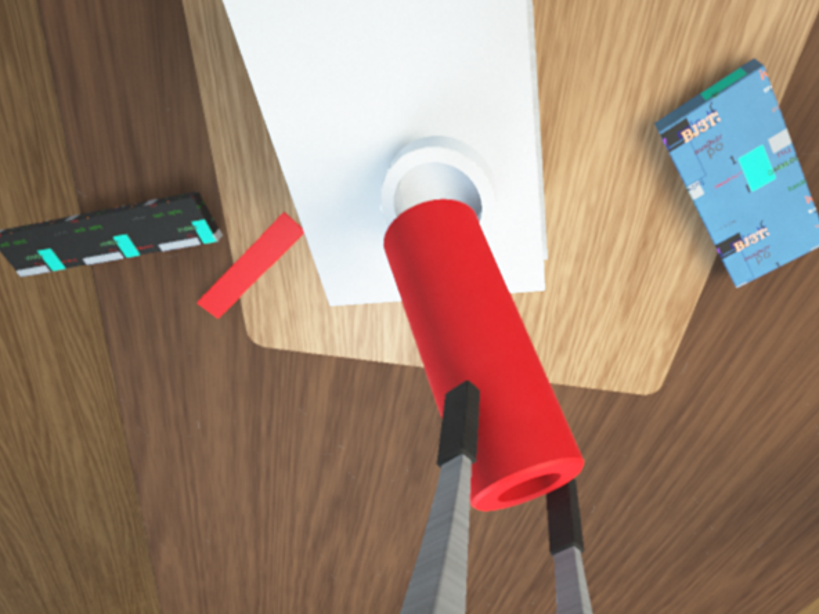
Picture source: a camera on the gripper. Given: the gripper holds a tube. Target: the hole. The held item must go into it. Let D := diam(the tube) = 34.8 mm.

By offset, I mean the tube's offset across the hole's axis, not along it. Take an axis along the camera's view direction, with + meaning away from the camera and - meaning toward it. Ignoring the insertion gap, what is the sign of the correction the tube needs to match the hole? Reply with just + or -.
+
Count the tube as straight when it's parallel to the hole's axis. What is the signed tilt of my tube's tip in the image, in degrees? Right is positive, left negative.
-29°
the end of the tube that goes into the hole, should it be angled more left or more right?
right
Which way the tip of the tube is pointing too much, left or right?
It points too much to the left.
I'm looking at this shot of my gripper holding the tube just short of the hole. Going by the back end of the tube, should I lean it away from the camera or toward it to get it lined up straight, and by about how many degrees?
Toward the camera, 17°
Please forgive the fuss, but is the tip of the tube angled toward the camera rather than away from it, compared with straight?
Yes
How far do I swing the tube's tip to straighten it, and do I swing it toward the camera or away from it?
17°, away from the camera
